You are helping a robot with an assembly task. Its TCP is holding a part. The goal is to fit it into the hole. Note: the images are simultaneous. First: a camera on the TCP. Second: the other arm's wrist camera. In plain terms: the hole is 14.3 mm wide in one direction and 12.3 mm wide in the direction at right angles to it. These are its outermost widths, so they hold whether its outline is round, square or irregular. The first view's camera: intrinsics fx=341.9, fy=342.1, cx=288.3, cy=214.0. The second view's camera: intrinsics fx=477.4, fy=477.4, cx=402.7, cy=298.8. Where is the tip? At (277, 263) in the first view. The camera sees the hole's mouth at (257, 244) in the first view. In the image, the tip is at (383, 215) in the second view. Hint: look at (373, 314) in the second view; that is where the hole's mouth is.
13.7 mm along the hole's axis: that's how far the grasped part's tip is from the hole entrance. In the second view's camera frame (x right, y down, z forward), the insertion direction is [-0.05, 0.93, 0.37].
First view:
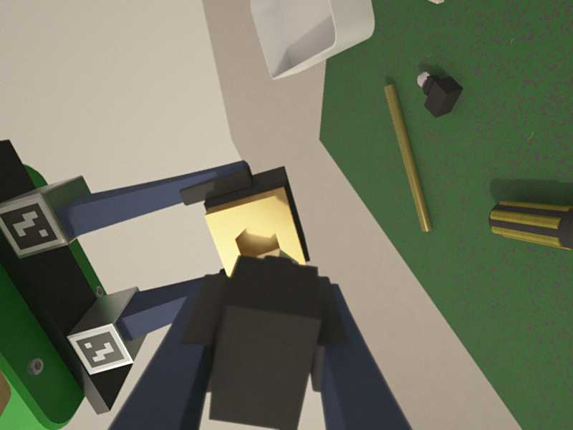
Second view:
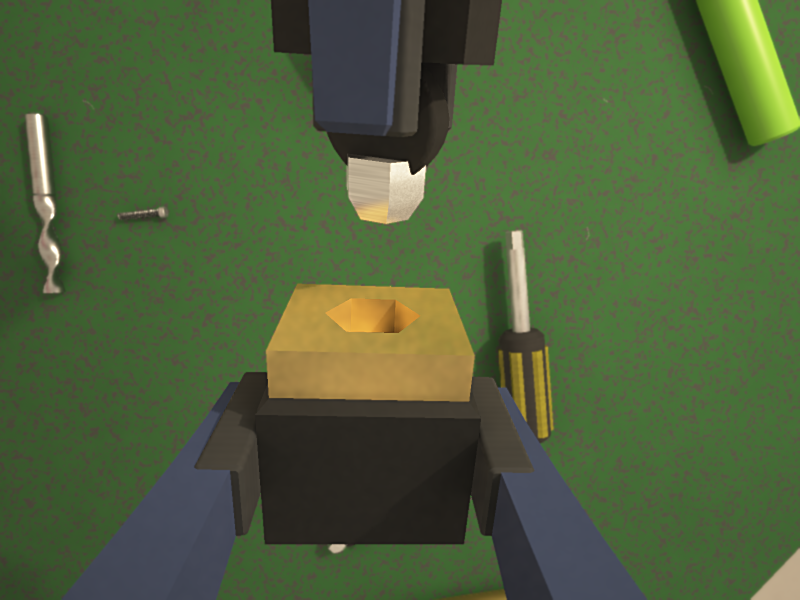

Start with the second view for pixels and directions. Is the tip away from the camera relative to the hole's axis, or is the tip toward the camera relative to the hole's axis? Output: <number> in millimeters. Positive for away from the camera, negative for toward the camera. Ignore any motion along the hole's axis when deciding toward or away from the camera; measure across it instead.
5.7
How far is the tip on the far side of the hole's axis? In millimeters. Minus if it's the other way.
5.7
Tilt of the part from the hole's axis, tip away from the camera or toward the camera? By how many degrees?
5.3° away
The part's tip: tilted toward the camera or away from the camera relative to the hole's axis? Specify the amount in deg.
5.3° away
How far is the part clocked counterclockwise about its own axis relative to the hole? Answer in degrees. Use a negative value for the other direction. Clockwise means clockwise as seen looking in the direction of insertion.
-24.0
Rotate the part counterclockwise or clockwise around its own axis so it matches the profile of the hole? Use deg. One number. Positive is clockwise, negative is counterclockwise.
-24.0
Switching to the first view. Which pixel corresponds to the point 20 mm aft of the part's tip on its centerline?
(270, 309)
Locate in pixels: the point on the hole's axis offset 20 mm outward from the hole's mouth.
(254, 277)
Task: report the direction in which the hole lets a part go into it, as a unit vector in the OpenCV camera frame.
[-0.05, -0.33, 0.94]
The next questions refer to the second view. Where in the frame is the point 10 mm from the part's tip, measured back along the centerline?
(385, 146)
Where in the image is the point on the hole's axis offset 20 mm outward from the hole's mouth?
(377, 177)
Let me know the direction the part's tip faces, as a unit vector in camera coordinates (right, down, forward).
[-0.06, 0.89, 0.45]
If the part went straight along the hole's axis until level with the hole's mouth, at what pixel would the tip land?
(379, 300)
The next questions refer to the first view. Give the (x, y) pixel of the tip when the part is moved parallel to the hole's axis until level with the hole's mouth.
(276, 242)
